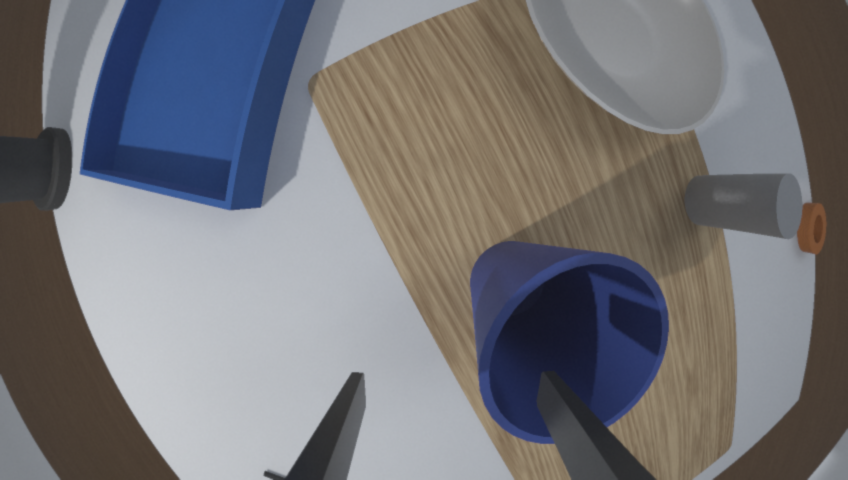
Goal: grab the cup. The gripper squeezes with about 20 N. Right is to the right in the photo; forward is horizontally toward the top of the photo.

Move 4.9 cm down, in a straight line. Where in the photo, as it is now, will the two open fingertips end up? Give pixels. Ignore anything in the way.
(383, 331) and (507, 332)

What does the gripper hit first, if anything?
Nothing

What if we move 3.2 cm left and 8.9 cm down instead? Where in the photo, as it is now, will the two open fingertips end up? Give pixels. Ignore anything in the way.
(337, 303) and (436, 307)

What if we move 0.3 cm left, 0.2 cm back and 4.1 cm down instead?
(375, 343) and (505, 344)

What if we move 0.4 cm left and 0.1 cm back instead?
(352, 389) and (526, 390)

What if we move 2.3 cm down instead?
(375, 357) and (521, 357)

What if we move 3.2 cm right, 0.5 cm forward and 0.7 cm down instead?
(462, 365) and (613, 355)

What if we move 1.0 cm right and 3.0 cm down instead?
(400, 350) and (539, 349)

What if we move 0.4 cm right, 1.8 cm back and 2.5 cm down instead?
(386, 392) and (524, 390)

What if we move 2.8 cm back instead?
(371, 450) and (527, 448)
